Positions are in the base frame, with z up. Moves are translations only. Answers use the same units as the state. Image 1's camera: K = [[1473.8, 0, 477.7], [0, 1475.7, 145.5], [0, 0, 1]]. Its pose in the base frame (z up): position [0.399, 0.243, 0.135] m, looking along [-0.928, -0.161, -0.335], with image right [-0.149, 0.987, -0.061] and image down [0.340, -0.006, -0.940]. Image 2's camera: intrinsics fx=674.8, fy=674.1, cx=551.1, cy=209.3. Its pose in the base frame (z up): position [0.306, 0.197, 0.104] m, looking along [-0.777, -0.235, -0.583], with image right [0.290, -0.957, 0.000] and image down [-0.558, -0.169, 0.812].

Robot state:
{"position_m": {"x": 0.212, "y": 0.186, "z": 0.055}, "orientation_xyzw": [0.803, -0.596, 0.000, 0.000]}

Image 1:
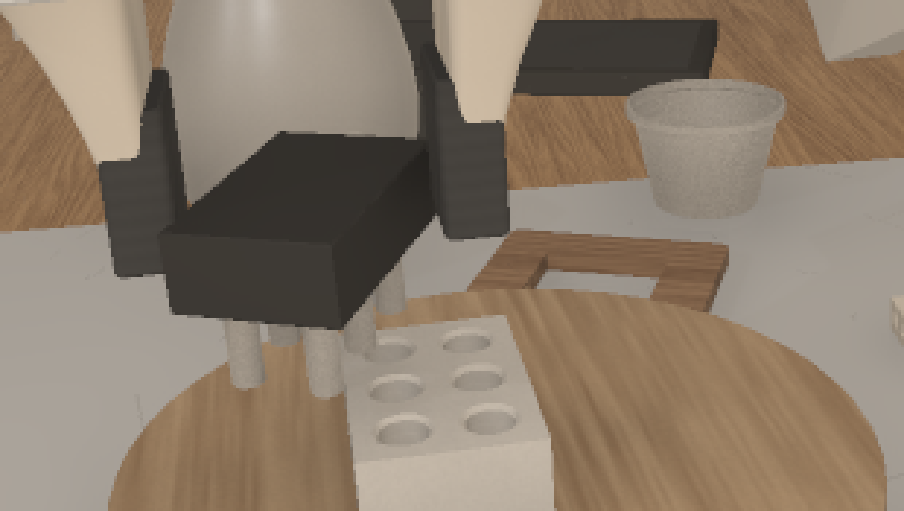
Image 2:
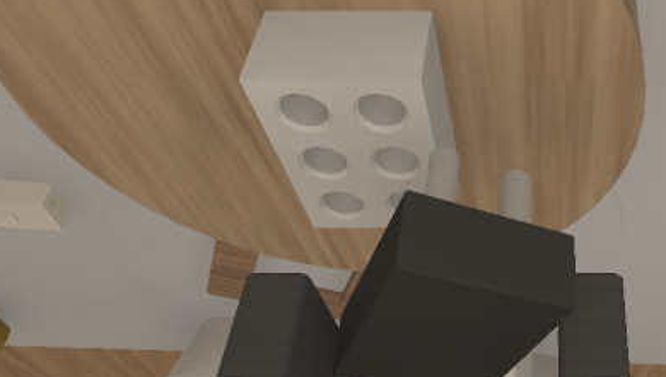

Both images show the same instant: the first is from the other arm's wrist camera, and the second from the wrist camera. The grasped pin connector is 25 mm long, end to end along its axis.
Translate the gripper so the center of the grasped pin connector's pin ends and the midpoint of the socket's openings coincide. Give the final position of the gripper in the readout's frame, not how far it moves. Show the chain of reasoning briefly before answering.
Now at {"x": 0.212, "y": 0.186, "z": 0.055}
Move by {"x": 0.001, "y": 0.017, "z": -0.006}
x: 0.212 + 0.001 = 0.213
y: 0.186 + 0.017 = 0.203
z: 0.055 - 0.006 = 0.049
Answer: {"x": 0.213, "y": 0.203, "z": 0.049}

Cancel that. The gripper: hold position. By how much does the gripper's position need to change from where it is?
{"x": 0.000, "y": 0.000, "z": 0.000}
